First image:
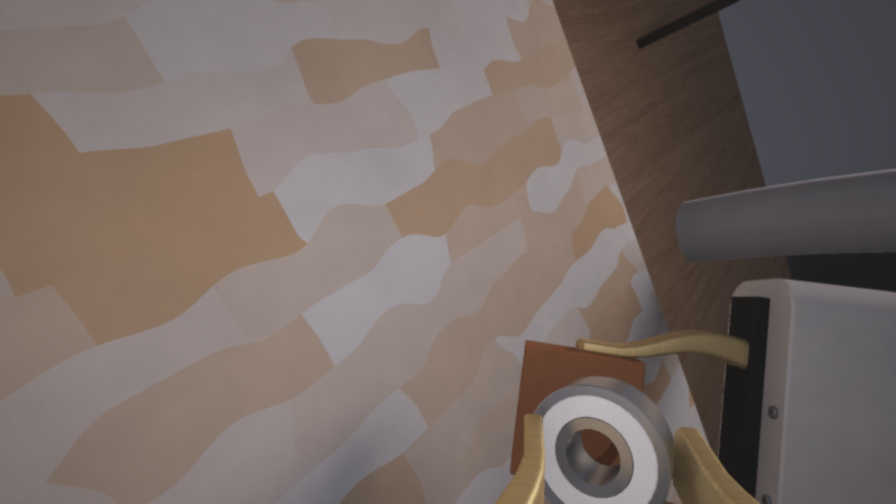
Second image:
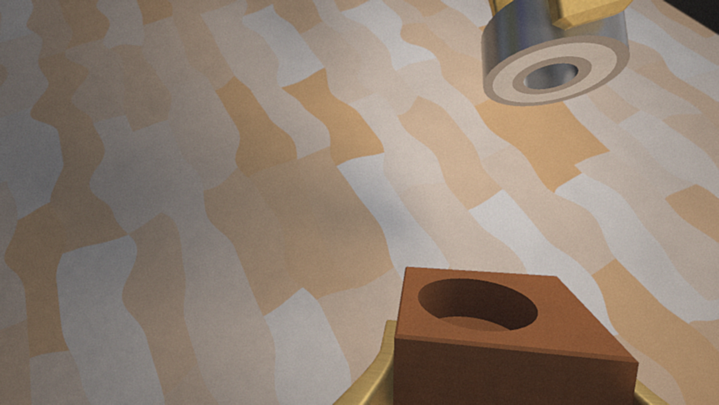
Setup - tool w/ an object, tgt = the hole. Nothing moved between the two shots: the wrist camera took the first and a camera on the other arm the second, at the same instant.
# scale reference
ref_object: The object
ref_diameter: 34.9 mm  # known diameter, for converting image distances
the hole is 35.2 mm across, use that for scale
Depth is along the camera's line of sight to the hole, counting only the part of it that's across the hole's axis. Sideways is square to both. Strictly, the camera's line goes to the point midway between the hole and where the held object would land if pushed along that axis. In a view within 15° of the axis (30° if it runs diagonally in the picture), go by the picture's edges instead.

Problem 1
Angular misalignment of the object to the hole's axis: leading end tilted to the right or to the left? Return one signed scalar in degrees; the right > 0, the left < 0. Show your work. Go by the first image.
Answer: Leading end at (605, 440)
10 mm back along its center line: (597, 451)
If it were straight, that would be at (612, 453)
The difference has a component of 14.8 px to the left
At about 4.07 px/mm, that's 14.8 / 4.07 = 3.6 mm
Its tail end leans asin(3.6 / 10) = 21° that way, so its leading end points to the right
So: 21
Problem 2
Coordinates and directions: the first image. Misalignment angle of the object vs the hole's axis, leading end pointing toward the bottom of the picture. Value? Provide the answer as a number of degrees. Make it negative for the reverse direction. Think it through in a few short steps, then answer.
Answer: Leading end at (605, 440)
10 mm back along its center line: (597, 451)
If it were straight, that would be at (612, 453)
The difference has a component of 0.3 px toward the top of the picture
At about 4.06 px/mm, that's 0.3 / 4.06 = 0.1 mm
Its tail end leans asin(0.1 / 10) = 1° that way, so its leading end points toward the bottom of the picture
So: 1
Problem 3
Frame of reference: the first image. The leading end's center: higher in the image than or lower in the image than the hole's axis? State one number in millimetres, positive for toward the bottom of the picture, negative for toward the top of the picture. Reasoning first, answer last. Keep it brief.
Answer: Leading end at (605, 440), hole at (579, 432)
Gap along the axis ≈ 66.1 mm
Pushed straight in, it lands at (576, 391)
Its miss has a component of 40.9 px toward the top of the picture
Scale that way ≈ 2.43 px/mm
Offset = 40.9 / 2.43 = 16.8 mm
So: -16.8
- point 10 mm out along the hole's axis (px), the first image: (582, 439)
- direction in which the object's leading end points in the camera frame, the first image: [0.52, 0.10, 0.85]
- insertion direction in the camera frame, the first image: [0.17, 0.11, 0.98]
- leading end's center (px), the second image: (550, 77)
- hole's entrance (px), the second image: (474, 300)
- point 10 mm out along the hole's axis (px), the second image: (476, 270)
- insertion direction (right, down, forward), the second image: [0.00, 0.98, 0.18]
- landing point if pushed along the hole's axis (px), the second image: (529, 301)
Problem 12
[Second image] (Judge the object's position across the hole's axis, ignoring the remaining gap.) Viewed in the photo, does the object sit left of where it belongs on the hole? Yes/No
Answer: No
